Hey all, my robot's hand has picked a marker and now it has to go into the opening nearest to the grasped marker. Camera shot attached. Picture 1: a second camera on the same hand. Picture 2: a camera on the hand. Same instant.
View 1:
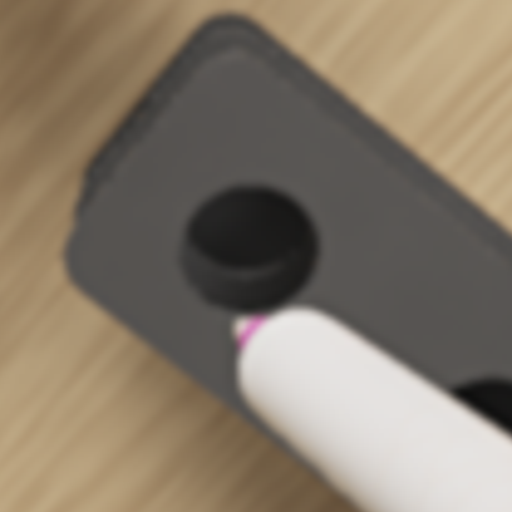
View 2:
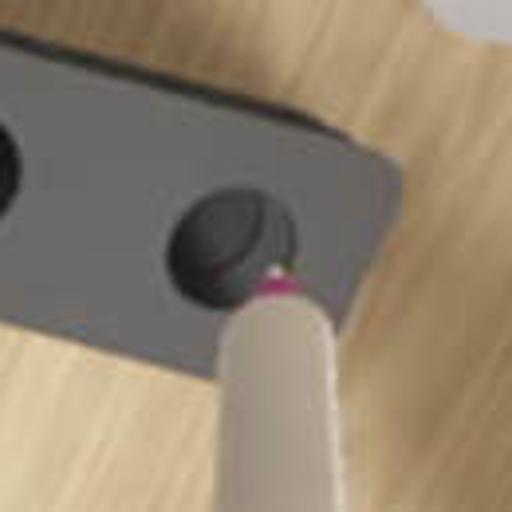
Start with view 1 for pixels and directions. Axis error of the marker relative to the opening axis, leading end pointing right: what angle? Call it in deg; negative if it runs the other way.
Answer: -15
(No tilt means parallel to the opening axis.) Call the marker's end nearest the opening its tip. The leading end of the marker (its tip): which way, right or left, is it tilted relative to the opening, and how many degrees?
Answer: Left, 15°
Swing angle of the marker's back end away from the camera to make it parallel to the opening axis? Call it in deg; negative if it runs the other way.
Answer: 4
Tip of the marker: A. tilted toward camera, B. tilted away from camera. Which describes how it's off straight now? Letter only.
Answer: B
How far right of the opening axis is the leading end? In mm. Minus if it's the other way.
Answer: -1
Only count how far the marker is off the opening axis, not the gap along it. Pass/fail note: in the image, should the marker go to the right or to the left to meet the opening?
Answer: To the right
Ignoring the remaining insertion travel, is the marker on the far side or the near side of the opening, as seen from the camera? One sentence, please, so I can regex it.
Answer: It is on the far side.
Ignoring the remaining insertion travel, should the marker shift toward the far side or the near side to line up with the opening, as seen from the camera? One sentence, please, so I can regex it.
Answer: It should shift toward the near side.
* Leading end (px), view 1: [243, 327]
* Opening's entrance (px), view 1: [250, 253]
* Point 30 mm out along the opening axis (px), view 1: [258, 331]
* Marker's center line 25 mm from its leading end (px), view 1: [314, 383]
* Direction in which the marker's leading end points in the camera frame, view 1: [-0.21, -0.27, 0.94]
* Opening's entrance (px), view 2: [230, 250]
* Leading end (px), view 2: [275, 271]
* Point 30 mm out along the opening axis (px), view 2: [284, 308]
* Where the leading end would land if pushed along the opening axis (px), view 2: [235, 232]
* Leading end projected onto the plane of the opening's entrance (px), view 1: [239, 270]
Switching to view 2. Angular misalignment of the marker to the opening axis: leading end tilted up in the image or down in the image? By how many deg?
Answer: 10° up
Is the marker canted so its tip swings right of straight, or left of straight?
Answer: Right
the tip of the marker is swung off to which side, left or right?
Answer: right
